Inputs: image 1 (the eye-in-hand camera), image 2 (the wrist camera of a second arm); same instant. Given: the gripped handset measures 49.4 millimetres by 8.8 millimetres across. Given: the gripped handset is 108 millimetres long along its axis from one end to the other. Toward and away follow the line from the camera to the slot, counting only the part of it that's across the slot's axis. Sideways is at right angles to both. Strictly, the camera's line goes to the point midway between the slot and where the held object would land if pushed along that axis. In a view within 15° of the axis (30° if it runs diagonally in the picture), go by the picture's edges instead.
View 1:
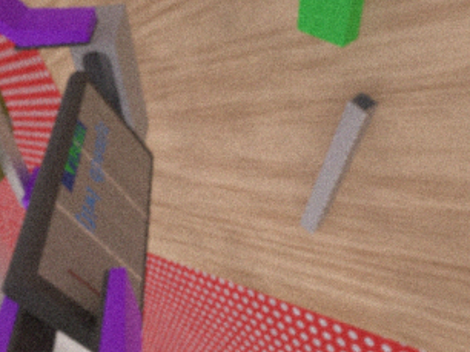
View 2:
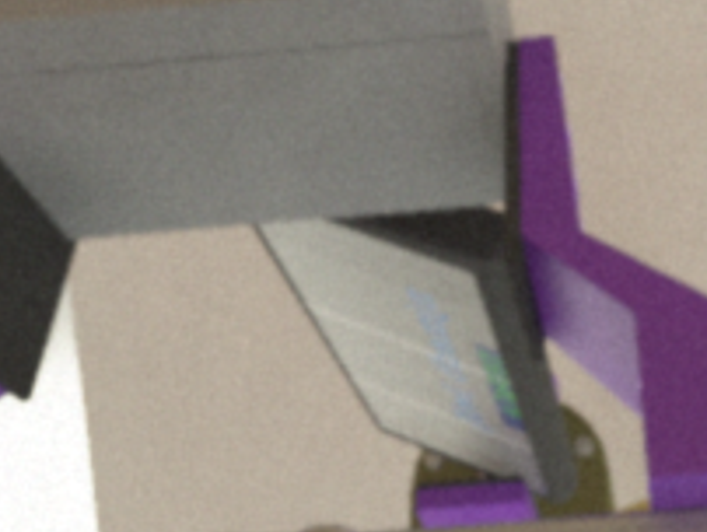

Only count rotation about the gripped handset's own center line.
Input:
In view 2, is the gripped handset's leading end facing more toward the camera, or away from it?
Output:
Toward

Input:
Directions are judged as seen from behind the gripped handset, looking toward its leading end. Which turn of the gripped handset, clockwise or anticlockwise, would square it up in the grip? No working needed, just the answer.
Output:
Clockwise

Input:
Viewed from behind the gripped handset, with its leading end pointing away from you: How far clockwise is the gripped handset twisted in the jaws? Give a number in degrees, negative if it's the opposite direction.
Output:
-26.2

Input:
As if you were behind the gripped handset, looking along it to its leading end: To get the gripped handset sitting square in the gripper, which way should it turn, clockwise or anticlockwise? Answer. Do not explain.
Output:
Clockwise

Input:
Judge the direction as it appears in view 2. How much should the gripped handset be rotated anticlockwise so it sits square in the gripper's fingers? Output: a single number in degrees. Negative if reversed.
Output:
26.2
